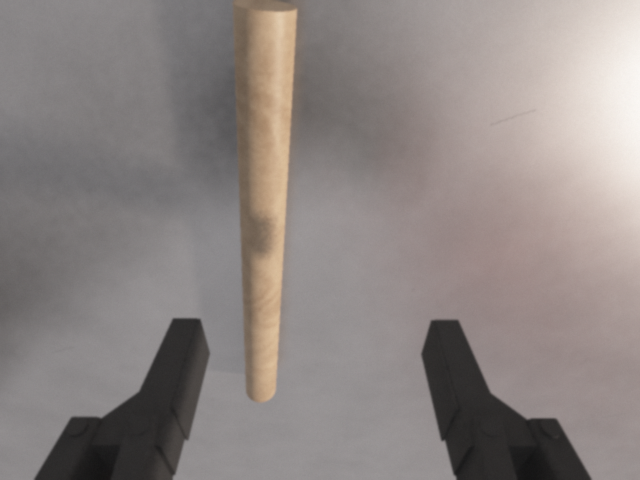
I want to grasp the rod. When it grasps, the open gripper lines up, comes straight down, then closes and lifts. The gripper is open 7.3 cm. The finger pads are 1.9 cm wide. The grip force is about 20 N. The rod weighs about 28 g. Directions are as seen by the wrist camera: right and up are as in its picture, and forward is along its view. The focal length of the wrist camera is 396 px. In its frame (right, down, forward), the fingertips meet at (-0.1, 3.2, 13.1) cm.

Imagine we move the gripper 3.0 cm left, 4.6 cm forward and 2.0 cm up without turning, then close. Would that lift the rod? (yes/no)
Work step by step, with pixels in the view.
Open fingertips: (167, 266) and (330, 267)
Their height above the table: 0.4 cm
Way in: clear.
The fingers overlap it by 1.3 cm from their tips.
Width at the pads: 1.8 cm
Once gripped, the pads press on it head-on.
Weight: about 28 g
Center of mass: (262, 266), 0.5 cm horizontally from the middle of where it's gripped
The pads can hold that.
Answer: yes

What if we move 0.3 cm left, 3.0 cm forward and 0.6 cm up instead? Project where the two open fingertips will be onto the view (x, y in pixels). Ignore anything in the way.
(220, 303) and (399, 304)
